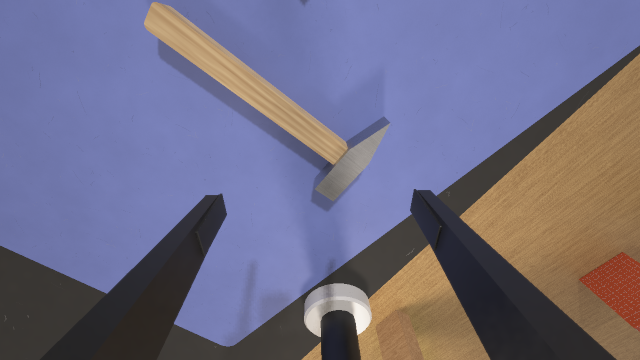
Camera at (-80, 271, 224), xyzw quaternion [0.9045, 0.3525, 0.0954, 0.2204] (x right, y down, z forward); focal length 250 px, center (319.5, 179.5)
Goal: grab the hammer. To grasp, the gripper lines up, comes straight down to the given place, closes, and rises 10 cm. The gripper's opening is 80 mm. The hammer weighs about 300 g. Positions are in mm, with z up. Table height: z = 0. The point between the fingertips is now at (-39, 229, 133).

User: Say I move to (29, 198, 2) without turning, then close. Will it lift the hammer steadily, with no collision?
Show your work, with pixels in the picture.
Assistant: Open fingertips: (306, 190) and (384, 188)
Their height above the table: 2 mm
Way in: clear.
The fingers overlap it by 20 mm from their tips.
They meet a corner or a slope.
That's too steep for friction to hold.
Answer: No

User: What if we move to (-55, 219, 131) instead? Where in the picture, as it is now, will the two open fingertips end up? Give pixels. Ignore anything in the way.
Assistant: (182, 193) and (369, 189)

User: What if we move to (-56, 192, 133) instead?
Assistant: (149, 234) and (324, 230)

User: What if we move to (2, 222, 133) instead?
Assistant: (290, 261) and (452, 256)

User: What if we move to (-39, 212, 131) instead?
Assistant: (206, 223) and (380, 219)

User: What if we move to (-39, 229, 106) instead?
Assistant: (241, 175) and (393, 171)

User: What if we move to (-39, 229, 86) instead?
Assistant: (250, 160) and (384, 157)

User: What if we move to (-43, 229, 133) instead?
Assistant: (217, 199) and (406, 195)

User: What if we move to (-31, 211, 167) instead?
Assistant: (185, 305) and (419, 299)
